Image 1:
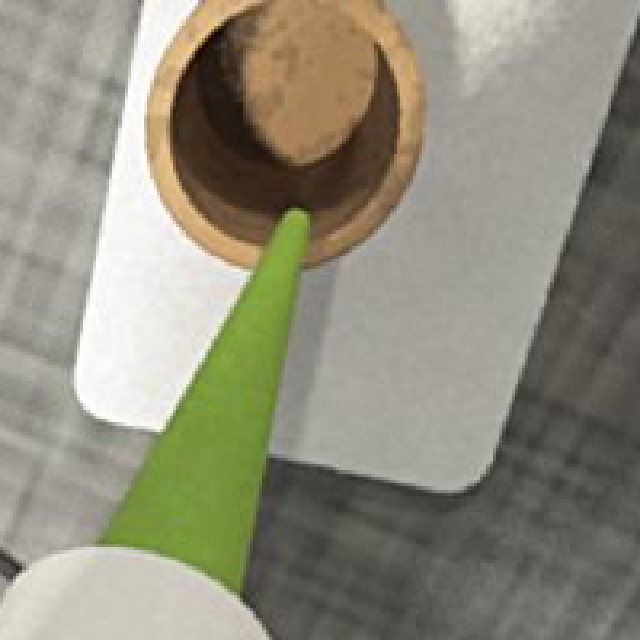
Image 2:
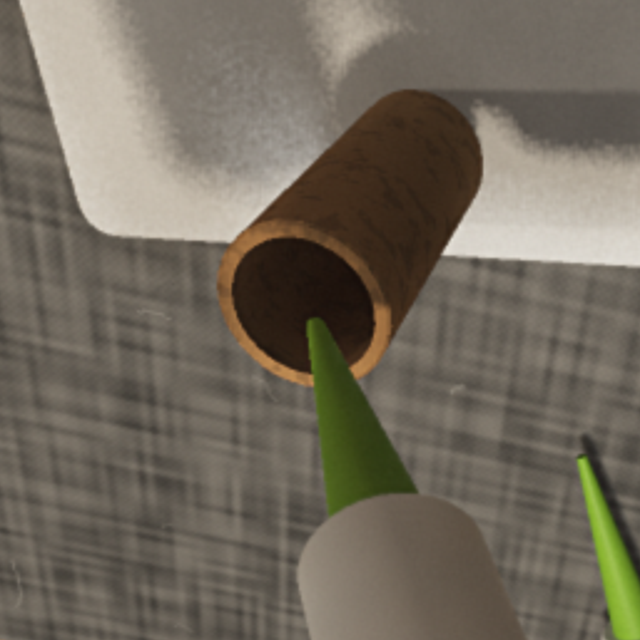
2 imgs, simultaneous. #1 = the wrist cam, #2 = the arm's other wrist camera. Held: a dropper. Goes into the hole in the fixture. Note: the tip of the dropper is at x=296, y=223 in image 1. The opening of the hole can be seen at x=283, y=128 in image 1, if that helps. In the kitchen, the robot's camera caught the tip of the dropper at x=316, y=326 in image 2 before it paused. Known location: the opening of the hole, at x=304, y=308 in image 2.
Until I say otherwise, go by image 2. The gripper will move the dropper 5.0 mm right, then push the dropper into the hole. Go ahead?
No. That move goes the wrong way. Swing the dropper's back end 23.7° left and 7.1° up in the image, pivoting on its tip. Move the dropper 5.0 mm left. Then guide it straight in.
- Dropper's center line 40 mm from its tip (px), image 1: x=158, y=595
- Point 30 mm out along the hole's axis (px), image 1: x=280, y=189
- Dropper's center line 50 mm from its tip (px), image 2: x=406, y=602
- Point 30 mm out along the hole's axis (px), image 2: x=217, y=419
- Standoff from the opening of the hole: 10.3 mm
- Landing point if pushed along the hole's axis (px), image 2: x=340, y=293
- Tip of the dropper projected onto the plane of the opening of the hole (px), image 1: x=296, y=200
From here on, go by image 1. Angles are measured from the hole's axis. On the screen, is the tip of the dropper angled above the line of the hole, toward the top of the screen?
Yes
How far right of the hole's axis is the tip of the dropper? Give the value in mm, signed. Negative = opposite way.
1.4
